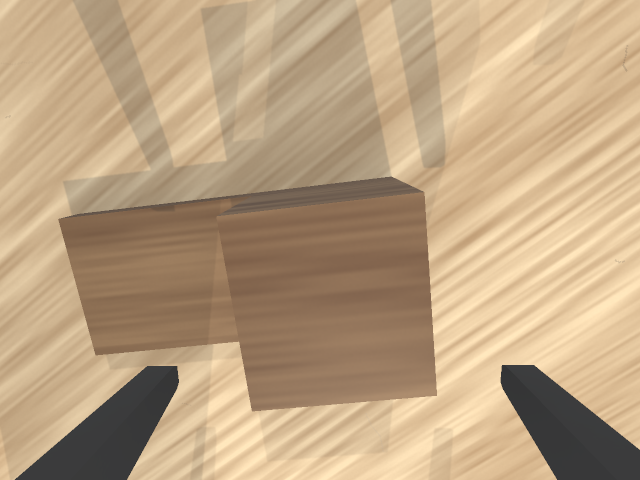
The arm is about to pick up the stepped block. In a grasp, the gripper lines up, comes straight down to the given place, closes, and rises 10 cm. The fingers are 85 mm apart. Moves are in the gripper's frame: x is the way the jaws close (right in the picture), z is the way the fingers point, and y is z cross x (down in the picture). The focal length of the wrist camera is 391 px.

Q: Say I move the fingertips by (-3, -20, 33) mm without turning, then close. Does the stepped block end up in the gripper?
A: Yes

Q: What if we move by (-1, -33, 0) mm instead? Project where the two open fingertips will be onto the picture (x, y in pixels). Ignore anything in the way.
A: (158, 255) and (506, 251)

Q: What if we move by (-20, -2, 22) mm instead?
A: (143, 331) and (408, 330)

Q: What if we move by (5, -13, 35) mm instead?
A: (227, 283) and (476, 280)
